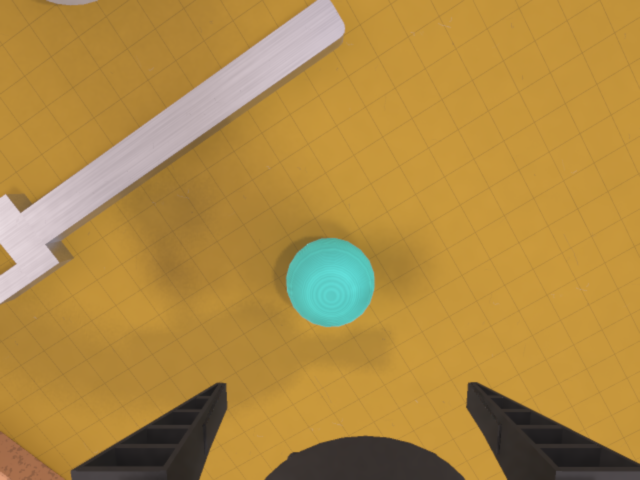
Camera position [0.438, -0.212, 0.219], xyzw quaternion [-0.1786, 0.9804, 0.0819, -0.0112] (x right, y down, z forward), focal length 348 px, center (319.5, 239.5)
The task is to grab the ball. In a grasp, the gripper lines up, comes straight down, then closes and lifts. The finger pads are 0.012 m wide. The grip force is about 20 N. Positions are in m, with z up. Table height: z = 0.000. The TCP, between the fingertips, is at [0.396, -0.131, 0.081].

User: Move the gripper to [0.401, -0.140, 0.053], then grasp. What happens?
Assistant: The fingers miss it, and close on air.

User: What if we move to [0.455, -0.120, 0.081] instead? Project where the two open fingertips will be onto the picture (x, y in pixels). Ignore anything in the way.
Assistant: [89, 371] and [330, 371]

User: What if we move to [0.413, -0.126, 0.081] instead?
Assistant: [186, 392] and [426, 391]
